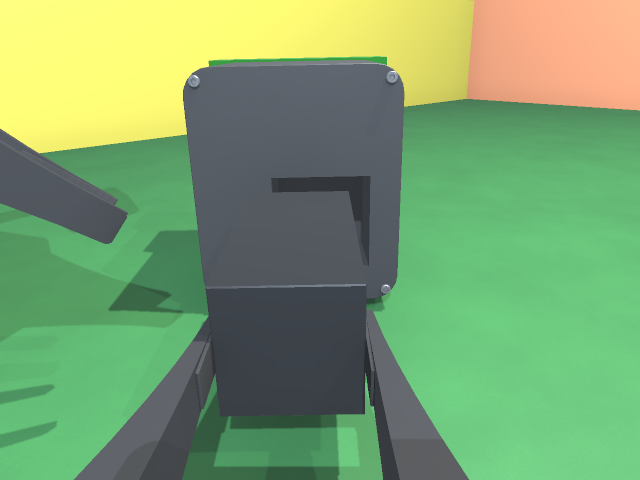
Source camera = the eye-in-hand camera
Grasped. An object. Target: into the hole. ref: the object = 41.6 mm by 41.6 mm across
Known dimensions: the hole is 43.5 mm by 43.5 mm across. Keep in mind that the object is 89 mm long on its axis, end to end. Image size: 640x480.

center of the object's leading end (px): (300,237)
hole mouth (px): (321,223)
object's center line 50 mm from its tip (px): (295,289)
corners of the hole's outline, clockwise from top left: (271,178), (370,175), (368,266), (276,268)
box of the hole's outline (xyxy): [271, 175, 370, 268]
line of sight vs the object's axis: 21 deg
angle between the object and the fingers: 0 deg
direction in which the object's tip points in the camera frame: [0.00, -0.36, 0.93]
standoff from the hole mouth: 9.5 mm
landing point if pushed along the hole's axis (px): (301,230)
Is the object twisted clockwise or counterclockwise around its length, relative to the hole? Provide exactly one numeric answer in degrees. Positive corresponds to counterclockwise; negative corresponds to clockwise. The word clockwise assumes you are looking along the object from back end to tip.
0
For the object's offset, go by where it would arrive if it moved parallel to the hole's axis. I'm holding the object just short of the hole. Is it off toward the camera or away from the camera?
It's off away from the camera.
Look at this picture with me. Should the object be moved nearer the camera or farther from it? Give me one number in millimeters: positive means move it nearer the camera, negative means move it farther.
+3.2 mm
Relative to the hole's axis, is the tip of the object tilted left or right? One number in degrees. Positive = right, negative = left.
1
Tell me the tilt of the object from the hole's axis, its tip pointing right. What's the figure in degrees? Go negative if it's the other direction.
1
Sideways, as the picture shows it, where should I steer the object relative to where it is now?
Further right
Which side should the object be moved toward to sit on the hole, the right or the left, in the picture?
right
